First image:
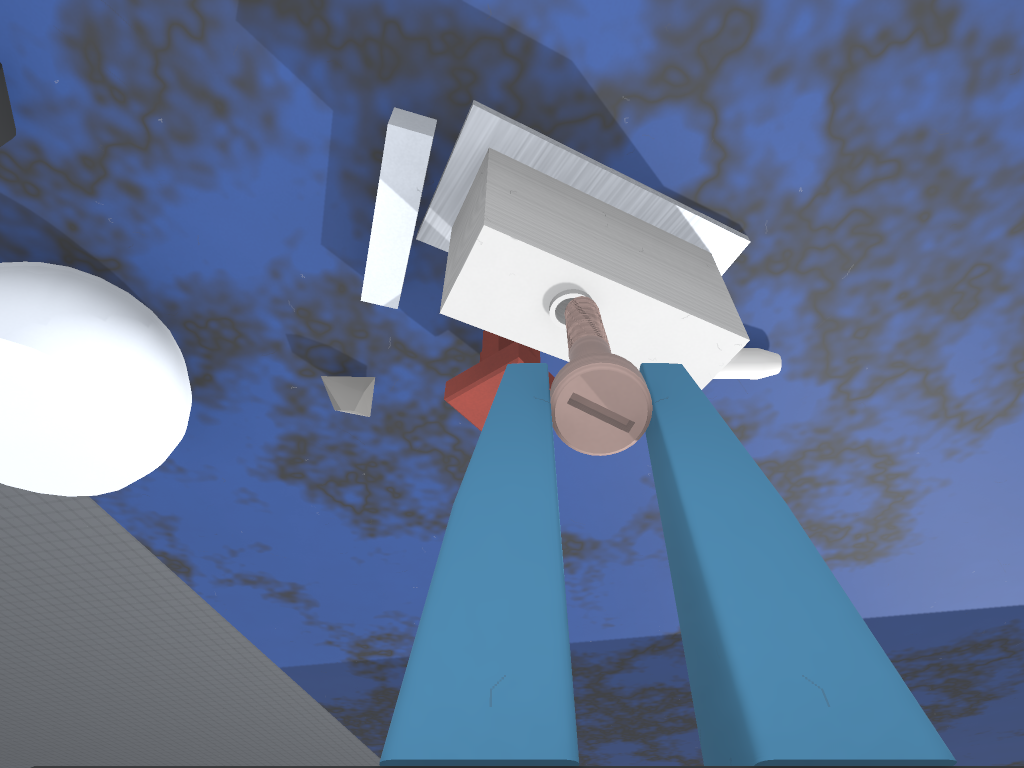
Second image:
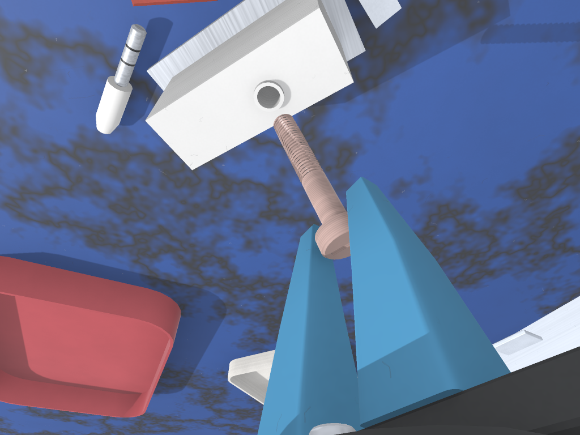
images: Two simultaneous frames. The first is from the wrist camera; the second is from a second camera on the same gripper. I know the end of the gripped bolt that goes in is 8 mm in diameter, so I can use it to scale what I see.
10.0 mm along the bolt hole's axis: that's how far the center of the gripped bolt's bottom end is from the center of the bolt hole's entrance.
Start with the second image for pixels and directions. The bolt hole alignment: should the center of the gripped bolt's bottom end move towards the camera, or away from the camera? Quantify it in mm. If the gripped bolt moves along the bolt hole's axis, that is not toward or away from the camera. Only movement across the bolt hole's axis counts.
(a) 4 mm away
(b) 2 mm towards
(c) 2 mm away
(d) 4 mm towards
d
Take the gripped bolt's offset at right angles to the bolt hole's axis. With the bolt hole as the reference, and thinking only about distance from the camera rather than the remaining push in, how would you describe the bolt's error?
Further from the camera than the target
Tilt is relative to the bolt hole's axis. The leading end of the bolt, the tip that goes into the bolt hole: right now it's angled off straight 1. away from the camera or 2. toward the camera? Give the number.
2
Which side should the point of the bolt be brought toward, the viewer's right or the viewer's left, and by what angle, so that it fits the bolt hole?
The viewer's right, 20.0°
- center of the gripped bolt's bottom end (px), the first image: (581, 312)
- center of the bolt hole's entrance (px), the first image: (572, 312)
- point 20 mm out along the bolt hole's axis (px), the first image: (578, 365)
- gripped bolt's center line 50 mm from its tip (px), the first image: (598, 399)
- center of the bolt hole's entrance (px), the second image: (268, 97)
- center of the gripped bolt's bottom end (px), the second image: (283, 122)
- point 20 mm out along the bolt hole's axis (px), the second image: (266, 124)
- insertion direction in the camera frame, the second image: [0.00, -0.69, 0.73]
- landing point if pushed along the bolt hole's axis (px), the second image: (283, 109)
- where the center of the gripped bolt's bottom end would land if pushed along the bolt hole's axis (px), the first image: (578, 287)
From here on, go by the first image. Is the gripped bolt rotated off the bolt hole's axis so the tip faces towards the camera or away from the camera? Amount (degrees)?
away, 21.3°
